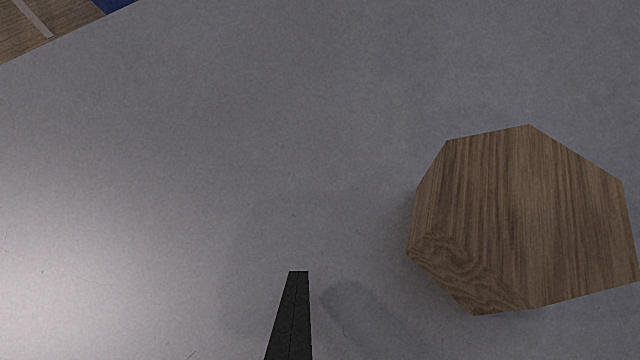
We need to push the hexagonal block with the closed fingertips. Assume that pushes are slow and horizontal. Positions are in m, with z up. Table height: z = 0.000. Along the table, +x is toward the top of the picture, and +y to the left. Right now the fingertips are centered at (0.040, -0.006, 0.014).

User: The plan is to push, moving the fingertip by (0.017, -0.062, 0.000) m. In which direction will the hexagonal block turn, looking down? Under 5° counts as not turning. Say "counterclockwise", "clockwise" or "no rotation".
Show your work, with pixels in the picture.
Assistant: The push goes from (299, 281) to (437, 241).
In the picture, it goes mostly right.
The center of mass is at (500, 221). Projected to the push's height, it's at (491, 227).
The push's line passes through the center of mass.
Pushing right, through the center of mass, slides it with almost no turn.
Answer: no rotation
